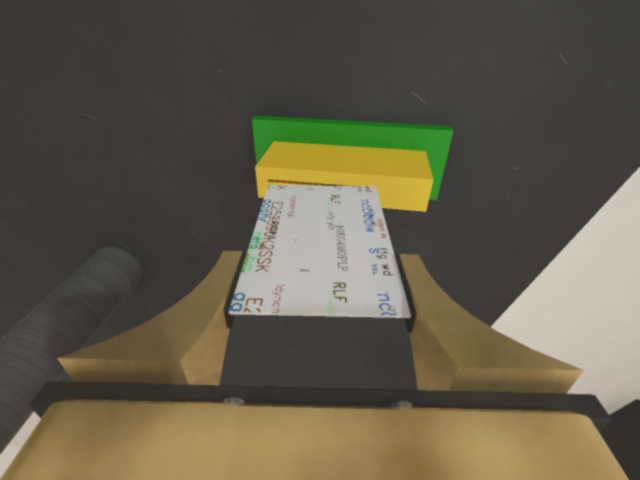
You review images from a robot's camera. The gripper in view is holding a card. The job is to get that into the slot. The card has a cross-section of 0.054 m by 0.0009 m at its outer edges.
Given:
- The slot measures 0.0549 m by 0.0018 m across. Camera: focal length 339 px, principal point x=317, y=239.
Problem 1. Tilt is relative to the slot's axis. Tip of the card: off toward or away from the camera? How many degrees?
Away, 3°

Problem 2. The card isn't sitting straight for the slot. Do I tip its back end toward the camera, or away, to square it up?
Away

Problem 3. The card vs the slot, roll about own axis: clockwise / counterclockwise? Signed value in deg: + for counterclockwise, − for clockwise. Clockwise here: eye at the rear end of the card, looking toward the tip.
0

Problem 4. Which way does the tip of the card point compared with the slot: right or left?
Left

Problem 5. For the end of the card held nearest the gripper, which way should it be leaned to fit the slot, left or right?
left

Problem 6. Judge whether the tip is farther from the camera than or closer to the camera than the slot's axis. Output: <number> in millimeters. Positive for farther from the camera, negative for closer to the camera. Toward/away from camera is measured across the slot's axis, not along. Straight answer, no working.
-8.1

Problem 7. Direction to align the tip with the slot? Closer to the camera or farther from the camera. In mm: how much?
Farther, 8.1 mm

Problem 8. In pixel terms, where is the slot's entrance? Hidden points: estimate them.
x=315, y=184

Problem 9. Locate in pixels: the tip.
x=321, y=186

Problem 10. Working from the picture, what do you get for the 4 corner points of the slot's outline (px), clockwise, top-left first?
x=268, y=179, x=364, y=187, x=364, y=190, x=268, y=182

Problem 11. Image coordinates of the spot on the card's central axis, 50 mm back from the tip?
x=320, y=244

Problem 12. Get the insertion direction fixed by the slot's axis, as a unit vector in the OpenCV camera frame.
[0.16, -0.58, 0.80]

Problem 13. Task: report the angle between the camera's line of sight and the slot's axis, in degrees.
28°

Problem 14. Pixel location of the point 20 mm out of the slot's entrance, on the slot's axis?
x=308, y=202

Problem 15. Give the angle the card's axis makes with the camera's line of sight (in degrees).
26°

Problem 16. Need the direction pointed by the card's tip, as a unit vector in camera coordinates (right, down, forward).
[0.02, -0.57, 0.82]

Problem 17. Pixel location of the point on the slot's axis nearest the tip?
x=310, y=197

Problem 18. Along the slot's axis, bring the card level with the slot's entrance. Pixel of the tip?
x=325, y=174

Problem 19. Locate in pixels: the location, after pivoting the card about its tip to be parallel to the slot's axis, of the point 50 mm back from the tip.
x=303, y=244

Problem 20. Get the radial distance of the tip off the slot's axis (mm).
8.9 mm
